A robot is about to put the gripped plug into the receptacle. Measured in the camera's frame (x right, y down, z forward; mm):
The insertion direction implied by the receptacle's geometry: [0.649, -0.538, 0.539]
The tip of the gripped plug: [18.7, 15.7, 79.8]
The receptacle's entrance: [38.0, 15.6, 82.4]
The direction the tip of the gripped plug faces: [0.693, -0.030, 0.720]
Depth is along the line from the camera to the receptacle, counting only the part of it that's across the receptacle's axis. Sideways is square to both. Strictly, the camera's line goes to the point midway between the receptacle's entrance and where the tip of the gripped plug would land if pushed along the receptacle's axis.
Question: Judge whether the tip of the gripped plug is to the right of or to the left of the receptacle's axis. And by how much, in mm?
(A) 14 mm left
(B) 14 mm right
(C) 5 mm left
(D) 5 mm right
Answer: A
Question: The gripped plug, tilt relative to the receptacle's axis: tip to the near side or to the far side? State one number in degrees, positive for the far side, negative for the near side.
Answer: 28
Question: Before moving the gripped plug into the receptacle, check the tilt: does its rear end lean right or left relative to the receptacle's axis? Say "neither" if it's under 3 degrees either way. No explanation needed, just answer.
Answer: Left
